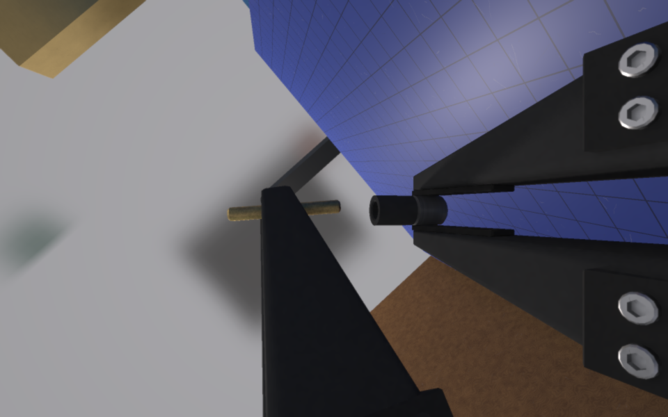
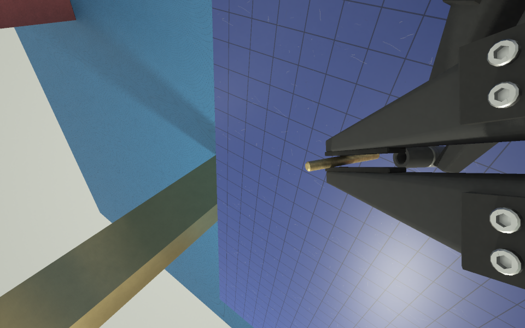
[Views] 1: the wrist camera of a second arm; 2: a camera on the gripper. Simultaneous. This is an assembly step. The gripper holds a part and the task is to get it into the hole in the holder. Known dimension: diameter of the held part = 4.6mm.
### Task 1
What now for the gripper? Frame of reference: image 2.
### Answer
Tilt the part's tail end 8 degrees up in the image, pivoting on its leading end. Move the part 1.8 mm down in the image and 0.7 mm toward the camera. Then guide it straight in.

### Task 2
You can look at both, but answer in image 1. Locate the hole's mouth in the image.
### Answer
[374, 210]

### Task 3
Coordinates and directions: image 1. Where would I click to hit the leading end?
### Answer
[340, 206]

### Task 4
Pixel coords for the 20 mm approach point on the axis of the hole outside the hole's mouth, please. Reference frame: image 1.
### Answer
[320, 210]

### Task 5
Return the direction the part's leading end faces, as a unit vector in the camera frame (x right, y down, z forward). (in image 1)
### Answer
[0.99, -0.07, 0.12]

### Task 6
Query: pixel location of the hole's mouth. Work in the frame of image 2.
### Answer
[400, 157]

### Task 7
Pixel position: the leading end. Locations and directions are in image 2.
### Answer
[377, 154]

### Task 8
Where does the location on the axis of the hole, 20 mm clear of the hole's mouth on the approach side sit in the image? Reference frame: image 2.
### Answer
[366, 157]

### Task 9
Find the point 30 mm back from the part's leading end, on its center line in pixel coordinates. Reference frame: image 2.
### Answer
[322, 163]

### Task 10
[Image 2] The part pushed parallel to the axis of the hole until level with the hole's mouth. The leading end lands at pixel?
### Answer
[399, 153]

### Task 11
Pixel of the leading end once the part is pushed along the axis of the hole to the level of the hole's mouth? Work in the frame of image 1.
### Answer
[375, 206]

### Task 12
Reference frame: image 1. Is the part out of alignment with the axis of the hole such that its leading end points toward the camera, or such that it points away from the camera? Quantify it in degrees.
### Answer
Toward, 7 degrees
